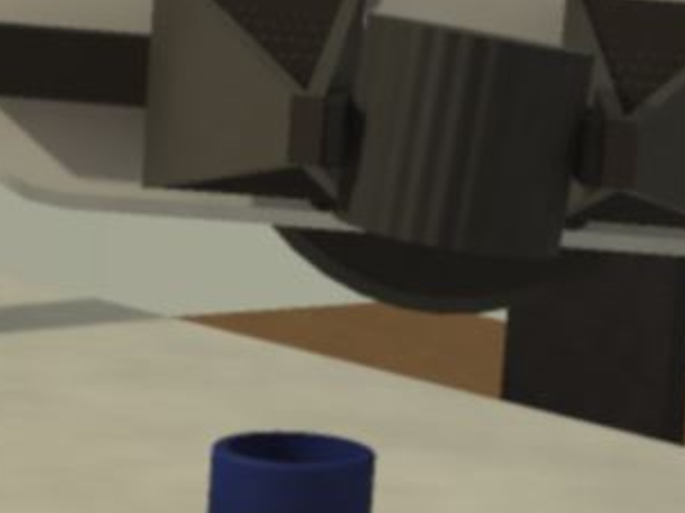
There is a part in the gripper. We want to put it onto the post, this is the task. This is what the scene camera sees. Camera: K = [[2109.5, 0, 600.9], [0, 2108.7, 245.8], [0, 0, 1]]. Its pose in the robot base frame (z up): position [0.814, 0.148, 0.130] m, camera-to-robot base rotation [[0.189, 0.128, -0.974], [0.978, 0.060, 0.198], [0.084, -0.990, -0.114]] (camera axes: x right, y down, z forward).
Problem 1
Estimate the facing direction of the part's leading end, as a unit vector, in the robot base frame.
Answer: [-0.02, -0.10, -1.00]

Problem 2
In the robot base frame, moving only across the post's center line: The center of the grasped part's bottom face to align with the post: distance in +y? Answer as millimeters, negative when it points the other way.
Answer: -13

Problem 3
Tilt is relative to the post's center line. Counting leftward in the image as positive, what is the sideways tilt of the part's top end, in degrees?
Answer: -6°

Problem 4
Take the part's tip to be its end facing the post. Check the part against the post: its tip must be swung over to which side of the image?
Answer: Right

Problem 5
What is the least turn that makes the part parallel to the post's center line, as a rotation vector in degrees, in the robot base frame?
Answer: [6, -1, 0]
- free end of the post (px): (294, 448)
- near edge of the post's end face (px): (290, 466)
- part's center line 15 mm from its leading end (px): (472, 83)
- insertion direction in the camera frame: [-0.08, 0.99, 0.11]
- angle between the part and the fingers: 90 deg
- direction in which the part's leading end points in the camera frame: [-0.18, 0.98, 0.11]
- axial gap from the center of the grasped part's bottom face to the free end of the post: 22 mm
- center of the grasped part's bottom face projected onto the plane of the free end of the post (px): (429, 455)
